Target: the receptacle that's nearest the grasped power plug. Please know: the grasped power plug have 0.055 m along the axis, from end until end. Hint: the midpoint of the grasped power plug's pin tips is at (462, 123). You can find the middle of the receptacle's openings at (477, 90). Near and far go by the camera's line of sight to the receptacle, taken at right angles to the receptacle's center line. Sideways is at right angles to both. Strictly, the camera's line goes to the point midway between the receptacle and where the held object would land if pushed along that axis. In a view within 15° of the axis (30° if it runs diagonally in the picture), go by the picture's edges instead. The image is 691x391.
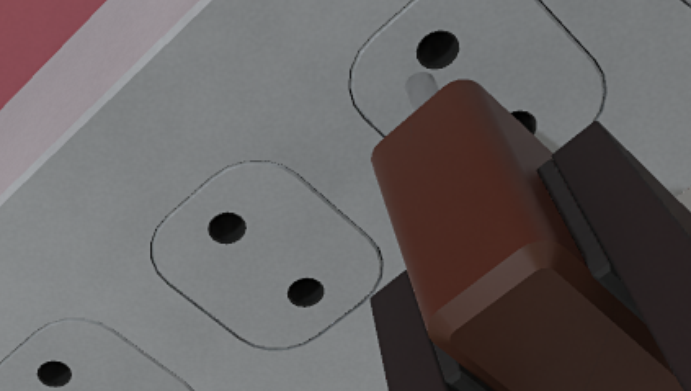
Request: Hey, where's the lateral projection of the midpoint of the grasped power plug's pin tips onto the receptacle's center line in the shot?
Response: (490, 115)
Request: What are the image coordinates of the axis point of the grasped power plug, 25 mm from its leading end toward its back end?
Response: (507, 219)
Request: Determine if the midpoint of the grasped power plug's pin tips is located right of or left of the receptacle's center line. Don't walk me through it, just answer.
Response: Left
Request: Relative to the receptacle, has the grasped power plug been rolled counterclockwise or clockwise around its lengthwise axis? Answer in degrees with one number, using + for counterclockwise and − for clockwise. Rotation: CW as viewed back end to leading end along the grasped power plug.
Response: 1
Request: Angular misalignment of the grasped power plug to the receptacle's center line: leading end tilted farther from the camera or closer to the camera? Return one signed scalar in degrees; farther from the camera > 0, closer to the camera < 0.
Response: -1
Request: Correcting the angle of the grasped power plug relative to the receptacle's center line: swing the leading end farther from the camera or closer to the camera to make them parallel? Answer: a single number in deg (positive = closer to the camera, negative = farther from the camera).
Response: -1
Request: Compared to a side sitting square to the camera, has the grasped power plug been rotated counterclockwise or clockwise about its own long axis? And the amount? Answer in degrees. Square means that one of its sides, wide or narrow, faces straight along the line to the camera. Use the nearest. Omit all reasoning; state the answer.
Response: 18° counterclockwise
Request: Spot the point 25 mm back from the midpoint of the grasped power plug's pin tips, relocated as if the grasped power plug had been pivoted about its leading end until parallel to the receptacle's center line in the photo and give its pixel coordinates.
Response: (504, 218)
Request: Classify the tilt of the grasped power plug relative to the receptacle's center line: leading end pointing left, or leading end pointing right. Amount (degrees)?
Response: 0°
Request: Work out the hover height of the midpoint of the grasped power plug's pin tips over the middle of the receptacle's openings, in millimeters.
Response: 7.7
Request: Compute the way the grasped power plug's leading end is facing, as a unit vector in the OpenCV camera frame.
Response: [0.00, -0.61, 0.79]
